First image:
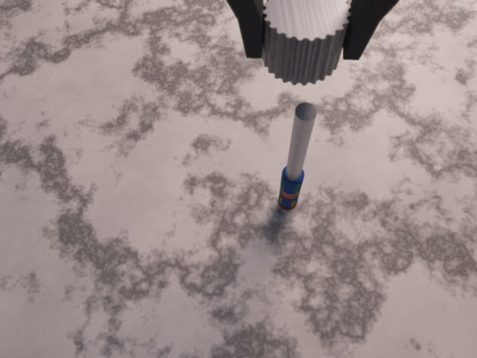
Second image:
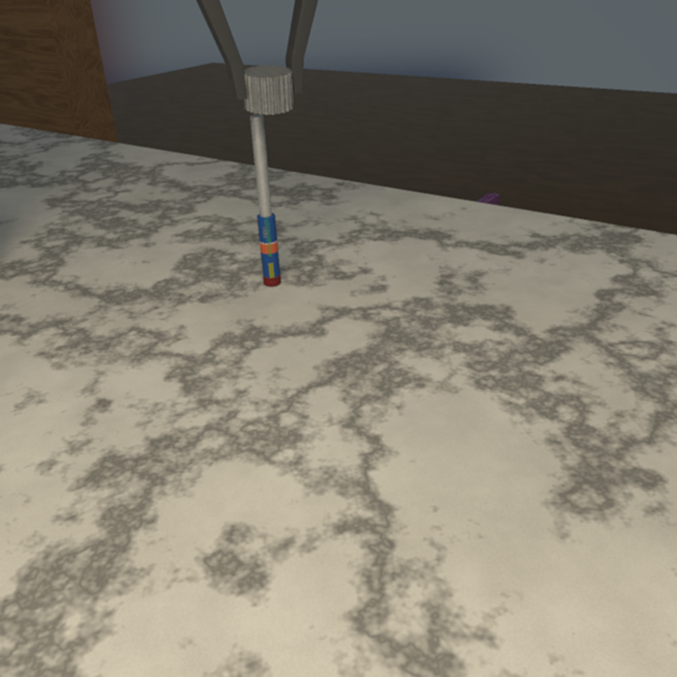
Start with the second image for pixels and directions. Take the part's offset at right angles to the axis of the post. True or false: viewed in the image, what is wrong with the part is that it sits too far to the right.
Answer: True

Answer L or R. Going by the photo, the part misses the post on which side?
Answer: R

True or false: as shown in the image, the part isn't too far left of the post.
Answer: True

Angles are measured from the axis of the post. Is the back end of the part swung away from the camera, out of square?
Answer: No

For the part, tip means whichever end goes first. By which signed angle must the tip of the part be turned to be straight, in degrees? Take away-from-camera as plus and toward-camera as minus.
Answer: -6°

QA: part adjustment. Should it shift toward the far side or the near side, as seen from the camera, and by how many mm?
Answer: Far side, 18.4 mm

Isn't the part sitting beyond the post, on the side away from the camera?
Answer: No
